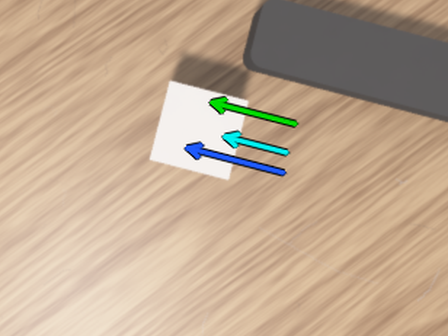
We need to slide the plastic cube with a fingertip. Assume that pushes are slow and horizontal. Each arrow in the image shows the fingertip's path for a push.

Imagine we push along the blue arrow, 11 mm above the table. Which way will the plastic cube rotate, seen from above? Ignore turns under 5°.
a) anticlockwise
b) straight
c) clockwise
c
